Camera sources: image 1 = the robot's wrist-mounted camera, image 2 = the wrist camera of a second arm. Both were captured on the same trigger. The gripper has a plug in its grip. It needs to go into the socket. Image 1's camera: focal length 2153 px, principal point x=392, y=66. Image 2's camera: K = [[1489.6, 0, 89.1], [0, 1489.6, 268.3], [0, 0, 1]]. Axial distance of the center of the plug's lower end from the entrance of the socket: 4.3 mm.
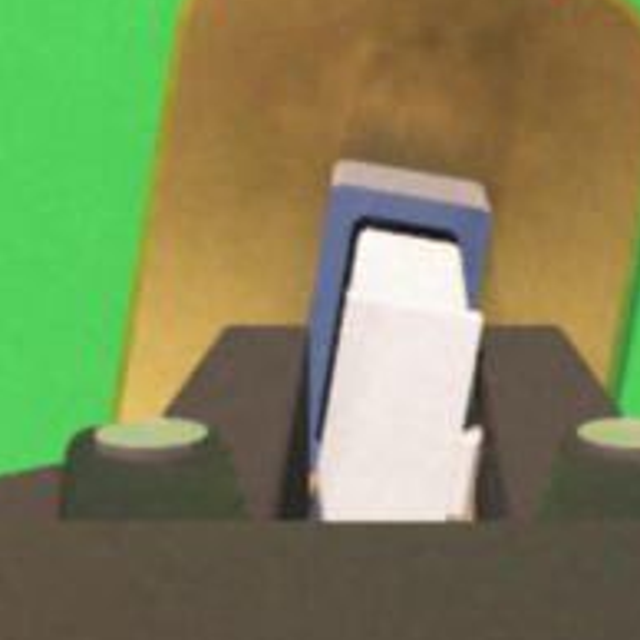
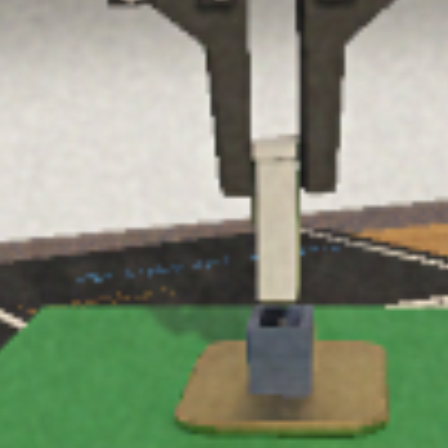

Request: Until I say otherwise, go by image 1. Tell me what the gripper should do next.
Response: It's lined up and straight, so slide it straight in.
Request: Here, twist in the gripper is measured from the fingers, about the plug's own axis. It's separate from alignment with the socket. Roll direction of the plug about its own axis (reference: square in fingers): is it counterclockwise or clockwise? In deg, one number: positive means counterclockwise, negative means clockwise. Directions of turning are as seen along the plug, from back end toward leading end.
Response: -10
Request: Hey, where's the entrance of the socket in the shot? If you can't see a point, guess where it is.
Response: x=387, y=339
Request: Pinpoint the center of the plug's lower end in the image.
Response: x=390, y=352
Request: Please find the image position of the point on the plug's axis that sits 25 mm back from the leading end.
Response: x=387, y=452
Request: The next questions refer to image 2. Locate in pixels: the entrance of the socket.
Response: x=281, y=316
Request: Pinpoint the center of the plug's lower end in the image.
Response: x=279, y=293
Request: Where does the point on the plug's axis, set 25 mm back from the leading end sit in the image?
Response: x=277, y=155
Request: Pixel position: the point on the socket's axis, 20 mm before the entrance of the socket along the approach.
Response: x=279, y=206
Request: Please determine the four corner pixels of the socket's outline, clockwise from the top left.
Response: x=264, y=306, x=304, y=306, x=300, y=326, x=257, y=326
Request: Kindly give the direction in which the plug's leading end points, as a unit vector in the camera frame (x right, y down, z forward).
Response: [0.04, 0.98, 0.19]
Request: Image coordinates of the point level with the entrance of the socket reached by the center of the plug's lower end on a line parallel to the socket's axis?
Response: x=280, y=316
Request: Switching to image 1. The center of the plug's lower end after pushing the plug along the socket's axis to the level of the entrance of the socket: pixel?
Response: x=390, y=338
